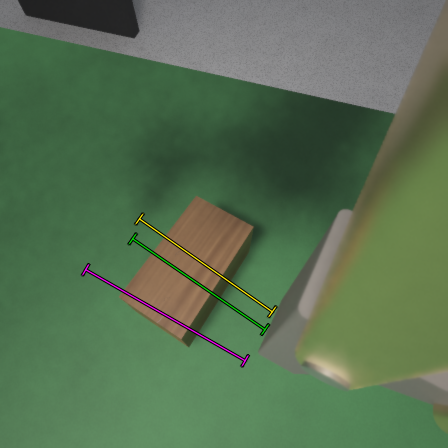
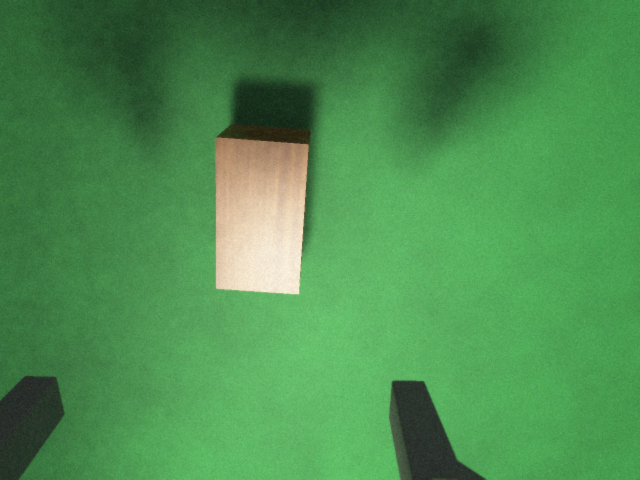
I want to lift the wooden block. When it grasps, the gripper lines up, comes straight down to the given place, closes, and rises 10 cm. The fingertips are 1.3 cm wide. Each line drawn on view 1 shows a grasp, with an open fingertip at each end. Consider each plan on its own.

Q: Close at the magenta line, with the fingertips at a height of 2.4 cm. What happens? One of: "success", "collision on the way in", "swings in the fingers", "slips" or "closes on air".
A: success

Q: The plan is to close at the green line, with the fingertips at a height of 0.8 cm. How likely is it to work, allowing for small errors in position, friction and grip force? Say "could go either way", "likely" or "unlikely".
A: likely
